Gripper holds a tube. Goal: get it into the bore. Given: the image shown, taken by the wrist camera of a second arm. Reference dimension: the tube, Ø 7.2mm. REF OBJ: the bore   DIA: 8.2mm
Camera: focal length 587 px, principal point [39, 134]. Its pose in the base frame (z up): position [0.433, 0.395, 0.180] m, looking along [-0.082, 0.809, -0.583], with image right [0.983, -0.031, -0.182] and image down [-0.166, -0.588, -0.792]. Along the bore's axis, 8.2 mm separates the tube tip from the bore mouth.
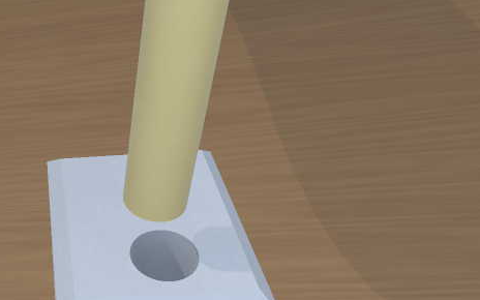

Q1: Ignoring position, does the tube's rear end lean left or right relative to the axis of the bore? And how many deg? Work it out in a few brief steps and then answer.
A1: Tip at [154, 199]
20 mm back along its center line: [179, 42]
If it were straight, that would be at [168, 41]
The difference has a component of 11.6 px right
At about 10.95 px/mm, that's 11.6 / 10.95 = 1.1 mm
Its rear end leans asin(1.1 / 20) = 3° that way, so its tip points left
Answer: 3° right
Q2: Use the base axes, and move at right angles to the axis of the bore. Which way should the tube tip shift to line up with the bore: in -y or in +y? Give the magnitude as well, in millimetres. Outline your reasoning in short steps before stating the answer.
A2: Move right ≈ 1.7 mm, along [0.96, -0.26, -0.13]
Move away from the camera ≈ -0.6 mm, along [0.26, 0.97, -0.03]
y: 1.7 × -0.26 + -0.6 × 0.97 = -1.0 mm
Answer: 1.0 mm -y
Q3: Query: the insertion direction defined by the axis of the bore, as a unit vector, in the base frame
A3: [-0.13, 0.00, -0.99]
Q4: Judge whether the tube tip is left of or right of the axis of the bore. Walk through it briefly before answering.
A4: Tip at [154, 199], bore at [164, 254]
Gap along the axis ≈ 8.2 mm
Pushed straight in, it lands at [150, 249]
Its miss has a component of 14.2 px left
Scale that way ≈ 8.45 px/mm
Offset = 14.2 / 8.45 = 1.7 mm
Answer: left
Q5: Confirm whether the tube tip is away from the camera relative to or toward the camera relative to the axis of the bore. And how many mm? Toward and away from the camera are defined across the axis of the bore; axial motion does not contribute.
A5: 0.6 mm away
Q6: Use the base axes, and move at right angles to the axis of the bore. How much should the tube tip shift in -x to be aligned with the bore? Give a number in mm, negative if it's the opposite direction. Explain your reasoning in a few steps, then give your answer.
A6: Move right ≈ 1.7 mm, along [0.96, -0.26, -0.13]
Move away from the camera ≈ -0.6 mm, along [0.26, 0.97, -0.03]
x: 1.7 × 0.96 + -0.6 × 0.26 = 1.5 mm
Answer: -1.5
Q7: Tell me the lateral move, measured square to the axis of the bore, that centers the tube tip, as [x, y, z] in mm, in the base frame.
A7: [1.5, -1.0, -0.2]
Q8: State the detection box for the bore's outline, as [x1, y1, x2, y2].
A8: [129, 229, 199, 281]
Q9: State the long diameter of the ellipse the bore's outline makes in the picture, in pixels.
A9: 70
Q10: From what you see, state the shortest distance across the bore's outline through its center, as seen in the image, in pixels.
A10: 51
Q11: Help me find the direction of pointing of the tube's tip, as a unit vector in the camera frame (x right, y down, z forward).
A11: [0.00, 0.80, 0.60]
